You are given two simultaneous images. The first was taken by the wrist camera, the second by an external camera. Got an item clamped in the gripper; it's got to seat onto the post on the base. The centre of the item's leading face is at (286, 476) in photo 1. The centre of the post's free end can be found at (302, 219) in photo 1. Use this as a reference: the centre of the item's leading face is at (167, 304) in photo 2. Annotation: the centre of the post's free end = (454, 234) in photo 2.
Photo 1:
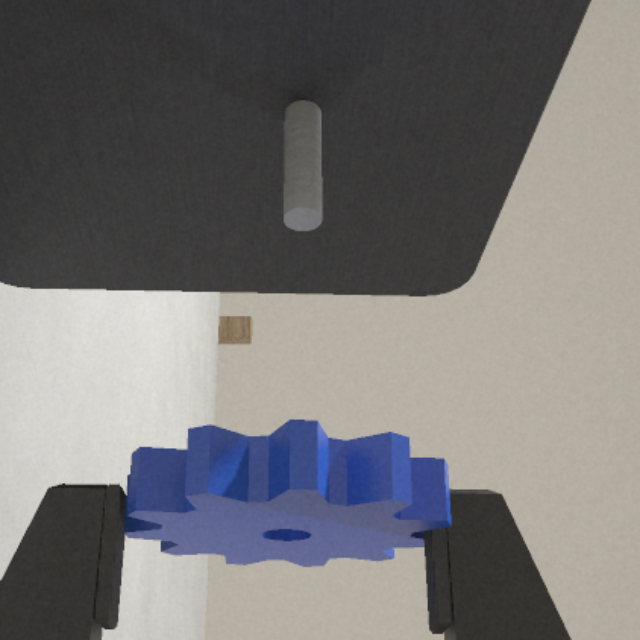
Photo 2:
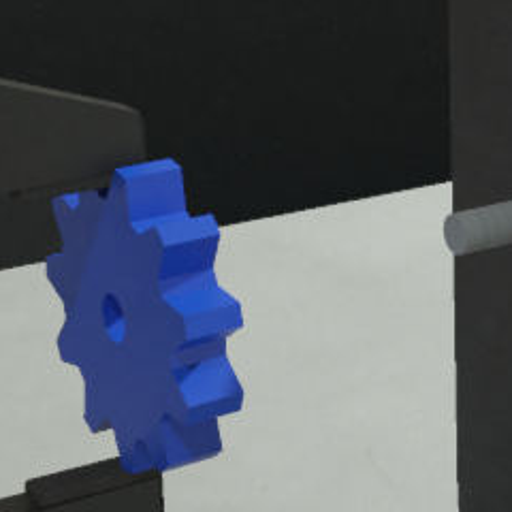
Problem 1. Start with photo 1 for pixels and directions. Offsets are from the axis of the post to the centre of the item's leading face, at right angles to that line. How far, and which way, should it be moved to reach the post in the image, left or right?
2 mm right
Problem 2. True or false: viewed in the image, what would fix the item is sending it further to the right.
True
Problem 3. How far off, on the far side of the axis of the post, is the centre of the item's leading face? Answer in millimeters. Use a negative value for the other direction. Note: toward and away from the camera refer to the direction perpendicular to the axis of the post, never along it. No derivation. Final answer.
-4
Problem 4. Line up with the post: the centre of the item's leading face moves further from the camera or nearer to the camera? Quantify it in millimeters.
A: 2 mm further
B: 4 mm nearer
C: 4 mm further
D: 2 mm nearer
C
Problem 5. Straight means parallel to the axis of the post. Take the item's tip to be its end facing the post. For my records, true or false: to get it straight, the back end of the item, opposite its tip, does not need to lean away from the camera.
True
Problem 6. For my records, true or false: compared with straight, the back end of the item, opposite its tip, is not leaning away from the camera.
False
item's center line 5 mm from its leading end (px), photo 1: (286, 514)
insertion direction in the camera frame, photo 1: [0.01, -0.94, 0.35]
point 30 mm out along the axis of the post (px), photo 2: (266, 277)
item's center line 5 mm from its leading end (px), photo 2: (132, 313)
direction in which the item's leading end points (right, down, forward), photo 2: [0.81, -0.13, 0.58]
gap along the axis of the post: 43 mm
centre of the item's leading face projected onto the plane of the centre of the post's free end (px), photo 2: (440, 242)
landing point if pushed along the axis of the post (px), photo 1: (289, 203)
